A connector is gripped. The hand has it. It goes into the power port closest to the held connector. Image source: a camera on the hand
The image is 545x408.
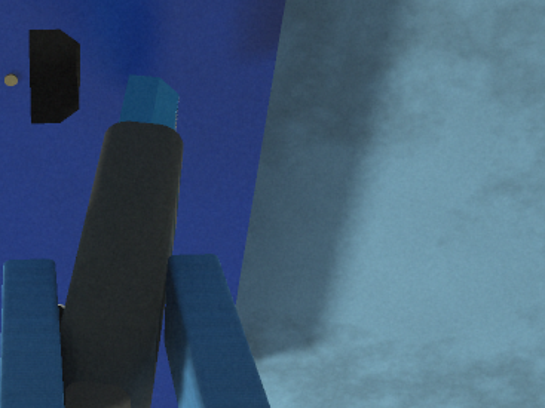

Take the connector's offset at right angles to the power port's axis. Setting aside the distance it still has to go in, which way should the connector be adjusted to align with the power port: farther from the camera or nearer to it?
Nearer
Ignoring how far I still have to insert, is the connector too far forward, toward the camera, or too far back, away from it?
It's too far back.
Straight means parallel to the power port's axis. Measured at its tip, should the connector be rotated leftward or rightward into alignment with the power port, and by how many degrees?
Leftward, 12°
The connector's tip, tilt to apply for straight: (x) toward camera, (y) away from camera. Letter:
x
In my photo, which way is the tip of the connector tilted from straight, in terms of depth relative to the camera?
Away from the camera
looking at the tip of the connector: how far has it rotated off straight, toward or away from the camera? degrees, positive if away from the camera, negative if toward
+2°
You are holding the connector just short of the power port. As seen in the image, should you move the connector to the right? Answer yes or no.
No
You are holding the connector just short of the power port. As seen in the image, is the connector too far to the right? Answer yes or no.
Yes
